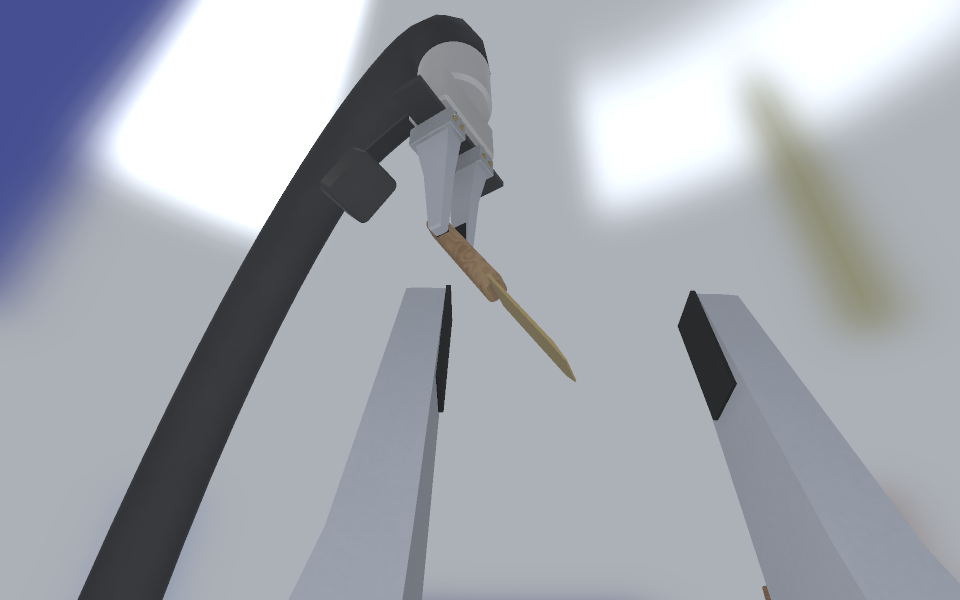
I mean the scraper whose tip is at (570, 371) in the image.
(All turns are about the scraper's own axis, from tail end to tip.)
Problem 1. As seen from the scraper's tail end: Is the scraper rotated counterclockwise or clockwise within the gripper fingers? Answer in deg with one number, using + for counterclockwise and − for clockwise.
12.4
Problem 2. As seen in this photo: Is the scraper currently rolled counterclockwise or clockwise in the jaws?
Clockwise
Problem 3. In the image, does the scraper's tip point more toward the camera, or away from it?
Toward
